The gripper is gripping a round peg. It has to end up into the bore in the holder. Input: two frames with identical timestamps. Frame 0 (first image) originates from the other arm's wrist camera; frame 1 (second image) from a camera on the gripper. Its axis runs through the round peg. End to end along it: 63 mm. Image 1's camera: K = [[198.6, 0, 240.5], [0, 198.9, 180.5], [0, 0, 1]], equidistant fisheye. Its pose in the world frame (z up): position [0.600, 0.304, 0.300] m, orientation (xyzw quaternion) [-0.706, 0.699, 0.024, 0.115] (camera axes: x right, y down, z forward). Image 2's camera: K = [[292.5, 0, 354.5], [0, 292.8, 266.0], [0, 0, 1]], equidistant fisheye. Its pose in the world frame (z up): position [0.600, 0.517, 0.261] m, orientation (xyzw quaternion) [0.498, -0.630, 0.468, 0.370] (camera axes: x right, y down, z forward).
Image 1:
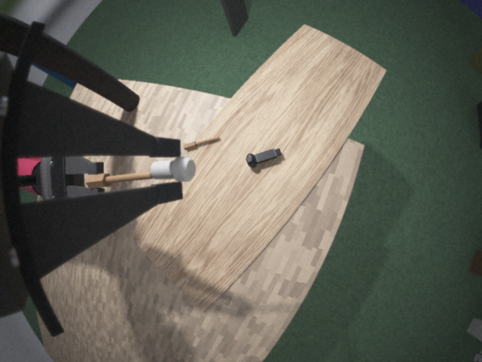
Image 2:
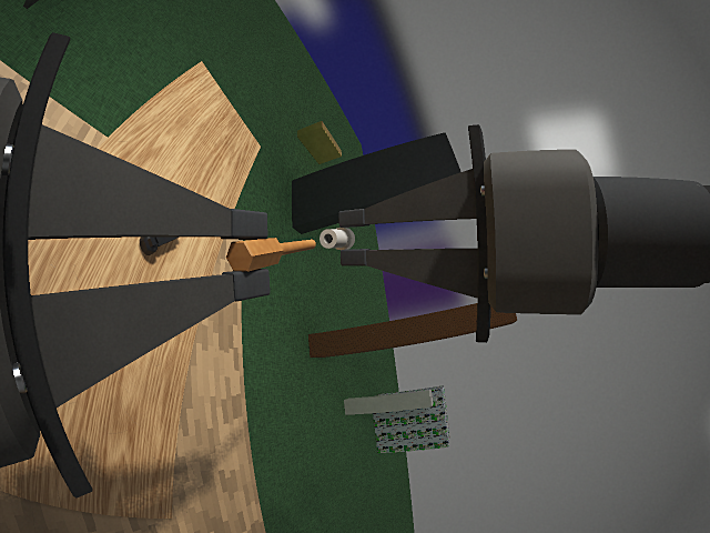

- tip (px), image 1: [152, 175]
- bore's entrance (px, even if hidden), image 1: [156, 170]
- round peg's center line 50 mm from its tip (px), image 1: [100, 180]
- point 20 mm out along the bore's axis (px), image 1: [133, 172]
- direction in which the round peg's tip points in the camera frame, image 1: [0.99, -0.07, -0.15]
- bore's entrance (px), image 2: [328, 238]
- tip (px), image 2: [311, 244]
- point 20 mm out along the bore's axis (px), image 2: [309, 238]
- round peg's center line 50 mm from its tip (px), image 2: [260, 252]
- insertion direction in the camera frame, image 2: [0.37, -0.09, 0.93]
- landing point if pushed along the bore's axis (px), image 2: [319, 244]
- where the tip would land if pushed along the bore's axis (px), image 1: [162, 174]

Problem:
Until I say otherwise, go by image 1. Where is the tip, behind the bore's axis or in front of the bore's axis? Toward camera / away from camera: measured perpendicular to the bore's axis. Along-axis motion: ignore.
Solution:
behind

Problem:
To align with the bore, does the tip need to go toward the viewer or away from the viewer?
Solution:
toward

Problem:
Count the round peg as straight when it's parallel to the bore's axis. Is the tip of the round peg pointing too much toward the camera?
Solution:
No

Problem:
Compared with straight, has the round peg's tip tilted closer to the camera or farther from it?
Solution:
Farther from the camera.

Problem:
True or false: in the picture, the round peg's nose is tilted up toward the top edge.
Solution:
True

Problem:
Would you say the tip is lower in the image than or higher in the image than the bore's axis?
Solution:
lower

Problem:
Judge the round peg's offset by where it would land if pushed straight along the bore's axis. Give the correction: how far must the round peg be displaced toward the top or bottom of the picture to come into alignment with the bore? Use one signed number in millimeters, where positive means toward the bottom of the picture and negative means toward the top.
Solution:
-2.5 mm

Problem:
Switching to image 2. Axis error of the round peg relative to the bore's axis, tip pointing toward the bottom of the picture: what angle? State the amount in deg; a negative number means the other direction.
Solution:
-2

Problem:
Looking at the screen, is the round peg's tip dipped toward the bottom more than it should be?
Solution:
No
